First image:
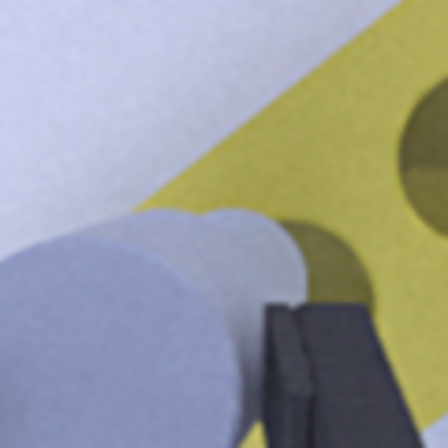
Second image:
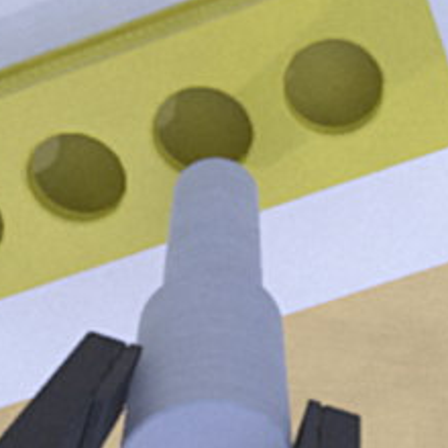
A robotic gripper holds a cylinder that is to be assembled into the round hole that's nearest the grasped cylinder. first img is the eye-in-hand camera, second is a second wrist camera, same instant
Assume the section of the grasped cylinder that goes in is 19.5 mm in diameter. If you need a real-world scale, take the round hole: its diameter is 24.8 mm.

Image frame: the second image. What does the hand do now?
Swing the cylinder's tail end 6 deg left, pivoting on its leading end. Move the cylinder 7.1 mm left and 5.4 mm towards the camera. Then slide it straight in.
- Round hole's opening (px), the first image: (287, 308)
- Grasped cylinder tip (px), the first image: (232, 283)
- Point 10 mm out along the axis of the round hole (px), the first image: (286, 317)
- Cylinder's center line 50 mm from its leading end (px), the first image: (163, 335)
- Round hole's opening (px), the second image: (202, 135)
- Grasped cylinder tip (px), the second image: (215, 196)
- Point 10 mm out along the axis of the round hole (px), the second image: (196, 151)
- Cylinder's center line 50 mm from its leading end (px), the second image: (211, 324)
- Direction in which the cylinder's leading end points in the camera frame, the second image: [-0.13, -0.44, 0.89]
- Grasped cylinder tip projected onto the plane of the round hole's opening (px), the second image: (224, 162)
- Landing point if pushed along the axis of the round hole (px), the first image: (237, 269)
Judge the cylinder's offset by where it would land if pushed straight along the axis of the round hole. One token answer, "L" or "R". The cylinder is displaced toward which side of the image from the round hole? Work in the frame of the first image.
L
